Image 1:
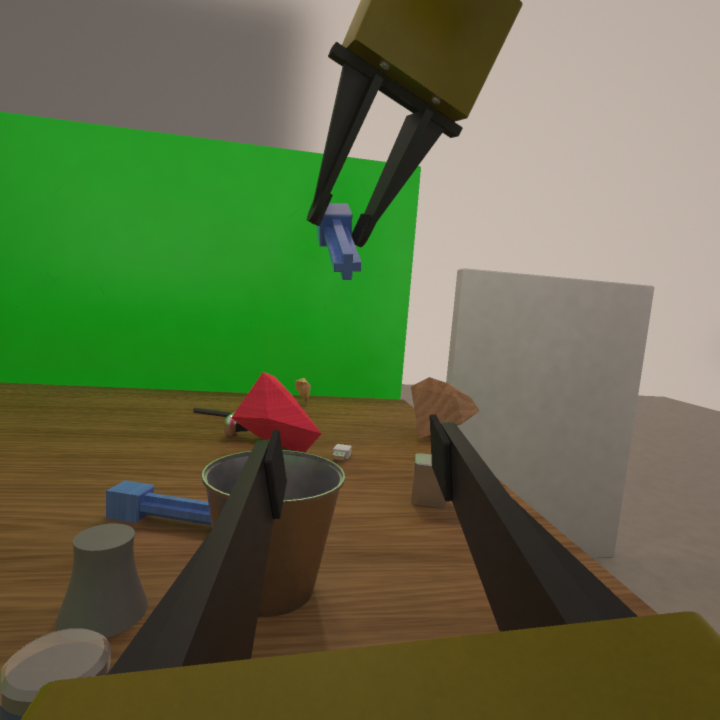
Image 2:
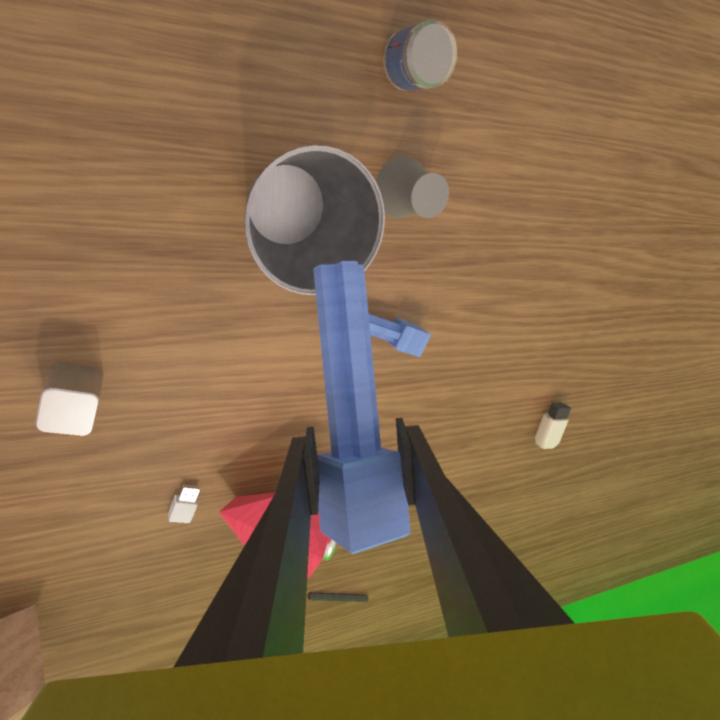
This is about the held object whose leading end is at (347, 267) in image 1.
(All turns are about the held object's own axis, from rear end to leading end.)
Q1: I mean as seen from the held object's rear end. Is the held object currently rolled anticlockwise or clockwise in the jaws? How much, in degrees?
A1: Clockwise, 27.6°
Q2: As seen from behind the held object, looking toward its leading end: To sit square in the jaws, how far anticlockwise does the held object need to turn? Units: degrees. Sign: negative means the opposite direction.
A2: 27.6
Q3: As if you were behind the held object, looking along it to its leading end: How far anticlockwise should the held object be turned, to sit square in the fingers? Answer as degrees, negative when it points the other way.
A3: 27.6
